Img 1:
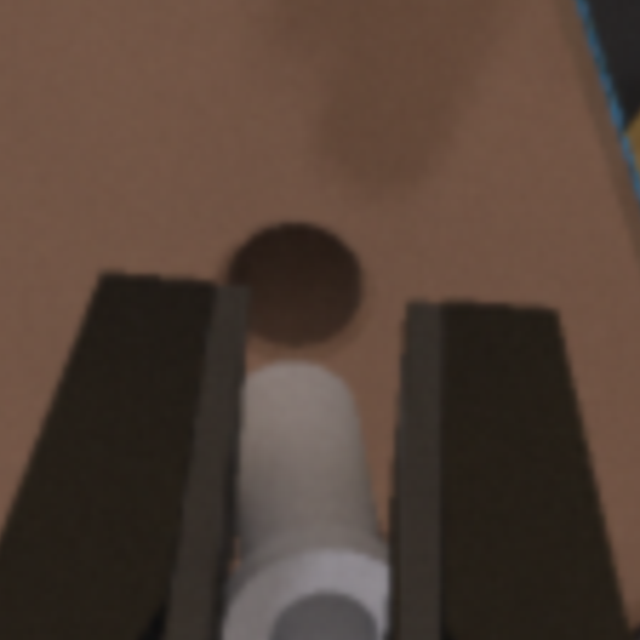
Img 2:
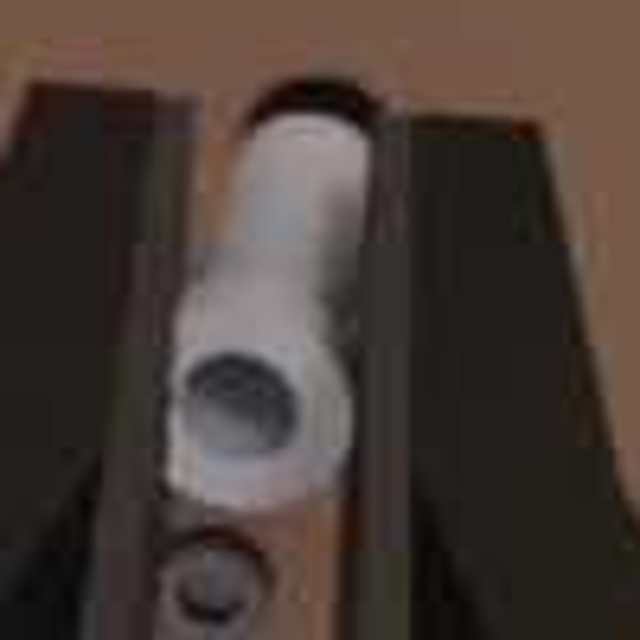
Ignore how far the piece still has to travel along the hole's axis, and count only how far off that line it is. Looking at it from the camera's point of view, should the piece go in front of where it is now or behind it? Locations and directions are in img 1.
front
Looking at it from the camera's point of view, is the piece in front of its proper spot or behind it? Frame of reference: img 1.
behind
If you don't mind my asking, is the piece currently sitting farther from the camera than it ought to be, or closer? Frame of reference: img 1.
farther
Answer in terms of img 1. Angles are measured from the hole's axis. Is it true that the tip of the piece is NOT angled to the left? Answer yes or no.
no
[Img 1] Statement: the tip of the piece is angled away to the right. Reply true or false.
false
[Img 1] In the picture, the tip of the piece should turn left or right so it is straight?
right
